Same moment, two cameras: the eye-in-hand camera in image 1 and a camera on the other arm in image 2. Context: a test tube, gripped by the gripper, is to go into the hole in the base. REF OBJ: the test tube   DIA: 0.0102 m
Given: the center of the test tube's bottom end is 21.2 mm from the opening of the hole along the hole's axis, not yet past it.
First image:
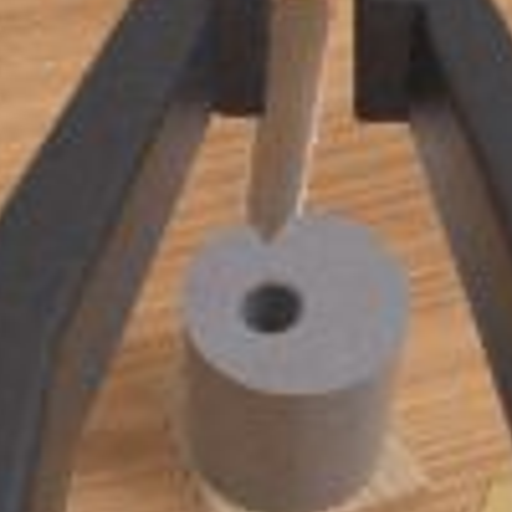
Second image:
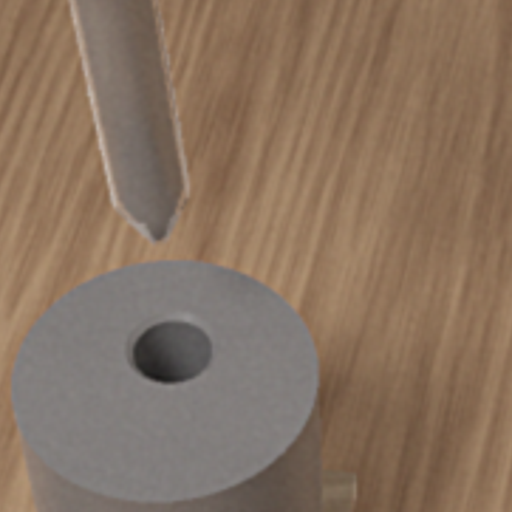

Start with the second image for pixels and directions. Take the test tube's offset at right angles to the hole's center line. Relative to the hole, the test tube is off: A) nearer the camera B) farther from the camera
B

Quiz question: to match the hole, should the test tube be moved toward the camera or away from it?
Toward it

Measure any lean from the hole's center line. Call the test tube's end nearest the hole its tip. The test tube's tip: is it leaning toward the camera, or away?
away

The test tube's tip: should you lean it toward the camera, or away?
toward

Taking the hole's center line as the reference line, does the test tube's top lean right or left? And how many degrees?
Left, 3°

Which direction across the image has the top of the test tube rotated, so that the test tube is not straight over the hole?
Left
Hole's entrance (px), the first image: [270, 305]
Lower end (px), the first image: [266, 239]
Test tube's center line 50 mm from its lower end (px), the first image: [297, 33]
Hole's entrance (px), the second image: [171, 347]
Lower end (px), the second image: [159, 237]
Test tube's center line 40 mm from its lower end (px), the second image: [118, 23]
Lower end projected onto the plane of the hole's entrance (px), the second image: [171, 339]
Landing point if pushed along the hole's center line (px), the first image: [263, 308]

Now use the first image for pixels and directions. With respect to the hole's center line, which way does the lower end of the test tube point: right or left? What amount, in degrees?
Left, 4°

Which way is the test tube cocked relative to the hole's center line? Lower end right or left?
Left
